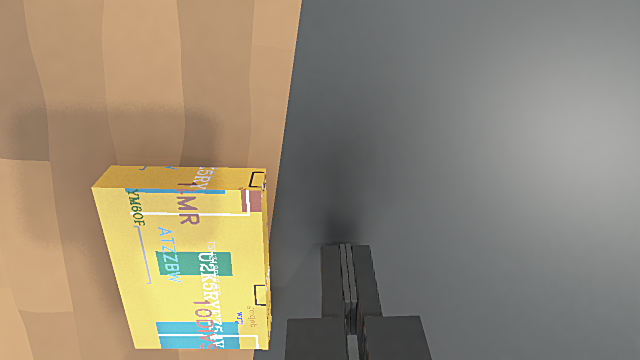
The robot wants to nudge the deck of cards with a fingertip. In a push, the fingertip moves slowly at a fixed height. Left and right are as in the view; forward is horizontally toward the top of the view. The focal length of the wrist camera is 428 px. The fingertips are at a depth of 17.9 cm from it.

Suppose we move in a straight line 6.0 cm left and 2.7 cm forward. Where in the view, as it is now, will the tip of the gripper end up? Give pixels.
(190, 206)

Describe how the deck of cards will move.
It slides, and turns counterclockwise by about 40° (seen from above).
